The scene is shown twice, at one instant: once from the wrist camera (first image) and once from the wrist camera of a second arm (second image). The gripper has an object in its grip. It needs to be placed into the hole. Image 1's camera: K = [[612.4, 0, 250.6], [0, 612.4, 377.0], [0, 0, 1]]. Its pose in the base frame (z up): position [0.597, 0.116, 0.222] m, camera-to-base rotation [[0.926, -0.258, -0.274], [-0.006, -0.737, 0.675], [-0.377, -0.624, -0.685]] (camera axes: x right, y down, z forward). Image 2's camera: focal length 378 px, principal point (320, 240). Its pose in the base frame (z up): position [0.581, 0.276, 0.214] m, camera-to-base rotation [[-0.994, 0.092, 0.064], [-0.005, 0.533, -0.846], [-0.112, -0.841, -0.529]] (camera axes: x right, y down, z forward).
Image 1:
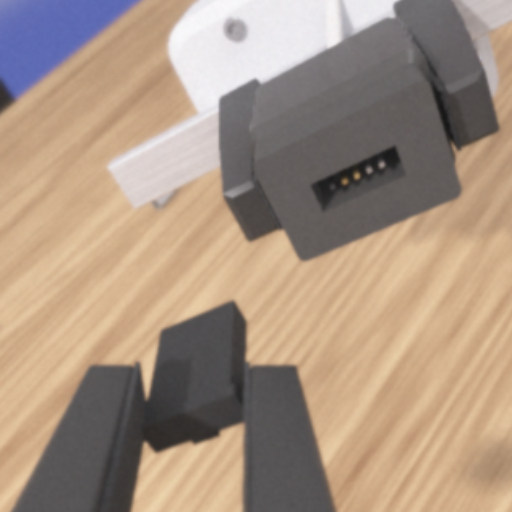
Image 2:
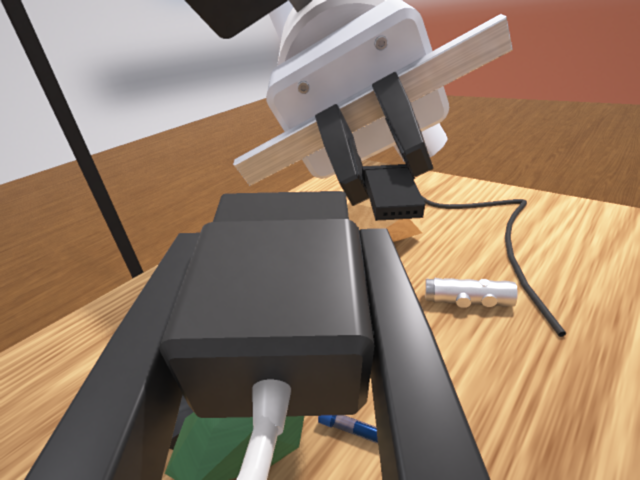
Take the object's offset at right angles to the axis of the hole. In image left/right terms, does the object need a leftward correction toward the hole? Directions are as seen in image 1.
No
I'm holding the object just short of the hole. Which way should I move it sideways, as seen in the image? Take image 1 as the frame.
Right.
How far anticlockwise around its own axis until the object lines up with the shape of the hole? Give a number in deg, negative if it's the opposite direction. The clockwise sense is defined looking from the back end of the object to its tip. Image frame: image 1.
1
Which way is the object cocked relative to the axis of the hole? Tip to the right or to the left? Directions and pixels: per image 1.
left
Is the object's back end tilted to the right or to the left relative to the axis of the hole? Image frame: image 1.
right
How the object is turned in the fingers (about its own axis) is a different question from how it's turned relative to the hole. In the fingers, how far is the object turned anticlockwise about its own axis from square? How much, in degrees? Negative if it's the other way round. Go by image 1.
26
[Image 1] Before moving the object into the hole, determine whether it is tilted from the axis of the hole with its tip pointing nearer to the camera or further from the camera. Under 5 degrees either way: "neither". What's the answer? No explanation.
neither
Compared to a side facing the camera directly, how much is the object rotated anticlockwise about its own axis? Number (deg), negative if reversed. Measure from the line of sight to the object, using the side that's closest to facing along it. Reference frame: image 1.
34
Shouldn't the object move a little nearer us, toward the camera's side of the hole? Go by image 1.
Yes
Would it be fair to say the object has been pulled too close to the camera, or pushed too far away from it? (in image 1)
pushed
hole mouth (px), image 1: (357, 180)
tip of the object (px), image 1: (203, 324)
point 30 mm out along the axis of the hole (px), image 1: (379, 282)
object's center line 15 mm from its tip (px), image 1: (197, 387)
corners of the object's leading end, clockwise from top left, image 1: (161, 328), (233, 298), (247, 319), (175, 348)
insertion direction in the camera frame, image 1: [0.05, -0.64, 0.77]
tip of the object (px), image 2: (400, 213)
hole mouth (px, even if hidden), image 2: (286, 226)
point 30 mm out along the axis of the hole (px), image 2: (292, 161)
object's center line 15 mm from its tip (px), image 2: (389, 184)
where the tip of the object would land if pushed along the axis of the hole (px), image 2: (409, 243)
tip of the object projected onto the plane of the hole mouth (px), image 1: (211, 283)
